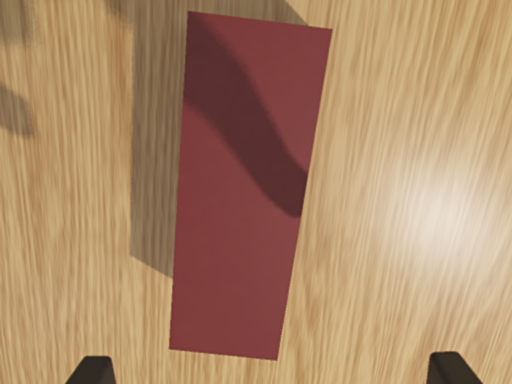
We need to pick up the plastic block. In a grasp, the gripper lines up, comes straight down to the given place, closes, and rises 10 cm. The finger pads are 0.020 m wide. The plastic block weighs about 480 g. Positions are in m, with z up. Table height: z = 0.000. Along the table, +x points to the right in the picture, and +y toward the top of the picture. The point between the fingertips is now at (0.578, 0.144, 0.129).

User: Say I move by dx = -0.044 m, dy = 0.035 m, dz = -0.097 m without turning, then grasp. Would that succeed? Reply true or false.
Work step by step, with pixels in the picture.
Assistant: Open fingertips: (84, 181) and (277, 177)
Their height above the table: 0.032 m
Way in: a finger hits the plastic block at (280, 173).
Answer: false

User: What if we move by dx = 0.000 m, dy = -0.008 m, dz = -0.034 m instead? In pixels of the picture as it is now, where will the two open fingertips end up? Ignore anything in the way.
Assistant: (146, 330) and (391, 327)

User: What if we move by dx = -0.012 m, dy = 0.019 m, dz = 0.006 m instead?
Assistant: (59, 343) and (400, 339)

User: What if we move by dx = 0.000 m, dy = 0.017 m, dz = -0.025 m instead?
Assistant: (133, 290) and (407, 286)

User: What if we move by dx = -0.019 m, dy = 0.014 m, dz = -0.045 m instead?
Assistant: (101, 268) and (341, 264)
